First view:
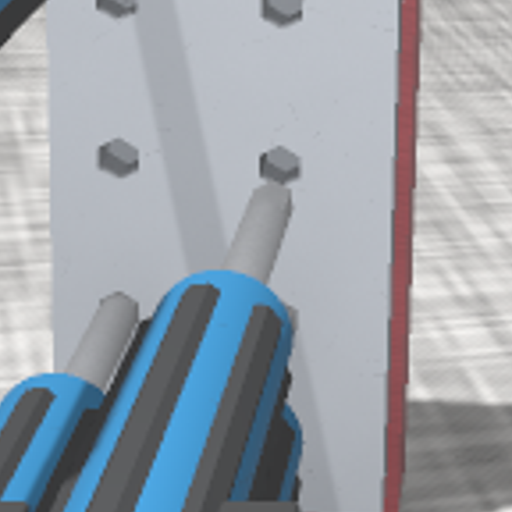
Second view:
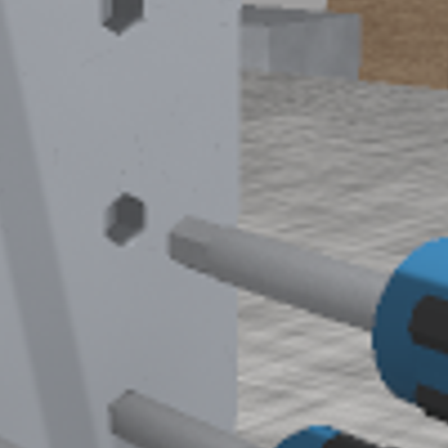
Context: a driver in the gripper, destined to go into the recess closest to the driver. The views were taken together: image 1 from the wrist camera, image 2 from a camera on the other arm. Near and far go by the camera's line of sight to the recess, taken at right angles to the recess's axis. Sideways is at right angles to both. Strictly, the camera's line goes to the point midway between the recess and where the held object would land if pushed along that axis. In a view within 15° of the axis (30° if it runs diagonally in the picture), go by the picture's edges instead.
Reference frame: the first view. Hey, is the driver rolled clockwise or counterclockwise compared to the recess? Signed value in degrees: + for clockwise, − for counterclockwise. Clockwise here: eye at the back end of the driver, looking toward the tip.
-3
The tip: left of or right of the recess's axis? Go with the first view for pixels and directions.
right
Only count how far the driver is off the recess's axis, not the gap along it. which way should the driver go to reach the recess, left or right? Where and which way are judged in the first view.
left
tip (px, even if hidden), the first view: [273, 199]
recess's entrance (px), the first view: [279, 167]
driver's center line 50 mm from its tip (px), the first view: [224, 329]
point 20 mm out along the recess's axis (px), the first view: [263, 210]
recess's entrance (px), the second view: [125, 220]
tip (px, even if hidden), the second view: [186, 241]
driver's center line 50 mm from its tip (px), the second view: [426, 318]
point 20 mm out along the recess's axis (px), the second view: [206, 246]
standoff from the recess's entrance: 14.0 mm
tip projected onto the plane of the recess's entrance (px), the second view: [130, 223]
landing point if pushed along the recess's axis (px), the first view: [284, 169]
